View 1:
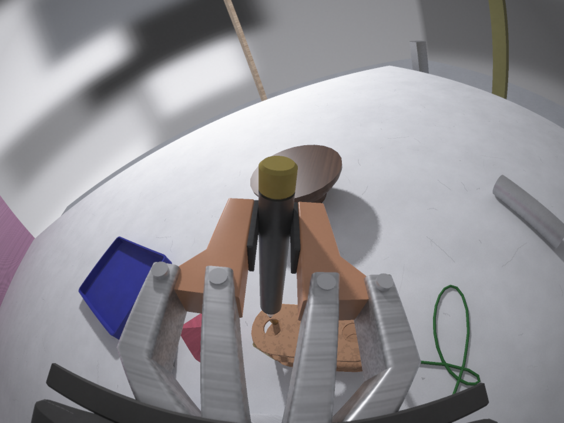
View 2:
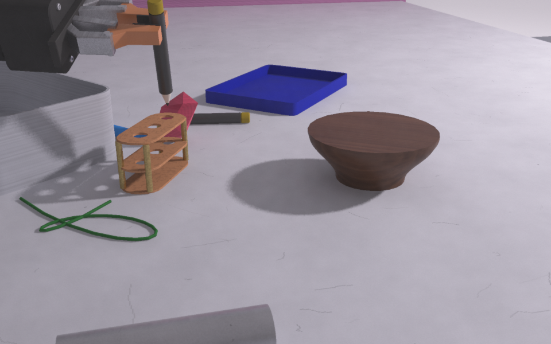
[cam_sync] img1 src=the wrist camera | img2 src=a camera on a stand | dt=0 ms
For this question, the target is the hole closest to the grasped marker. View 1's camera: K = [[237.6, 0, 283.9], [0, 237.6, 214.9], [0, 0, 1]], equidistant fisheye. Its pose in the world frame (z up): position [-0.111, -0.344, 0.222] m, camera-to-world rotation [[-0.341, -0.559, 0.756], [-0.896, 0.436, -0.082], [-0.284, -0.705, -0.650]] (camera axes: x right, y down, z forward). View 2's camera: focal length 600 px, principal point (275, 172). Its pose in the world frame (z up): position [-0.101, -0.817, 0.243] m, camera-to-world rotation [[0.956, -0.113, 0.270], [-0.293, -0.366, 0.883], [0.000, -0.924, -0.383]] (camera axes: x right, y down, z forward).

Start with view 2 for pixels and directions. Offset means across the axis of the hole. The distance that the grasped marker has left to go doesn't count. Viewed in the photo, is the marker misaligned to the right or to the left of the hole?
Right
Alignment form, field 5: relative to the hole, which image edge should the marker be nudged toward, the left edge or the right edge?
Left edge
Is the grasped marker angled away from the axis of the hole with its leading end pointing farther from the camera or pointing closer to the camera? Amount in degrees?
farther, 20.3 deg
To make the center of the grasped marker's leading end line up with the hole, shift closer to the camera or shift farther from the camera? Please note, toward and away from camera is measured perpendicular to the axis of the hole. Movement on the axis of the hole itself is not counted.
farther
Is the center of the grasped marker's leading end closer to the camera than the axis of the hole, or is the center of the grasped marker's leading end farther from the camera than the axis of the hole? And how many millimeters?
closer, 3.0 mm
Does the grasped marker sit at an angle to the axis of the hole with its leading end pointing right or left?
right
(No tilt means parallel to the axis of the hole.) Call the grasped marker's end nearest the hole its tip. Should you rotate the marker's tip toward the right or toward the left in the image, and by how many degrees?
Toward the left, 2.4°
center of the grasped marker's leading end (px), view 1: (270, 317)
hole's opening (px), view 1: (272, 327)
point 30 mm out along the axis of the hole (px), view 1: (253, 307)
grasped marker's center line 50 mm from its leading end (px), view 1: (272, 265)
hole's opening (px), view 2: (166, 117)
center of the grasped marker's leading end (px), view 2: (167, 105)
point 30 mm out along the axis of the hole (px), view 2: (164, 83)
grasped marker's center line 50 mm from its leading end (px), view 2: (161, 54)
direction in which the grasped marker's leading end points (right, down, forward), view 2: [-0.02, 0.73, 0.68]
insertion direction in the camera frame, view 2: [0.00, 0.92, 0.38]
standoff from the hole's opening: 11.2 mm
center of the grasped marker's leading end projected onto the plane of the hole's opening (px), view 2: (168, 118)
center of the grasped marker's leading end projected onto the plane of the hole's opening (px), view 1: (276, 323)
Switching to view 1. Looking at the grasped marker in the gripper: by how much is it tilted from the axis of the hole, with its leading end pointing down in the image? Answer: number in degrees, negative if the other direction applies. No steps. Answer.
+2.7
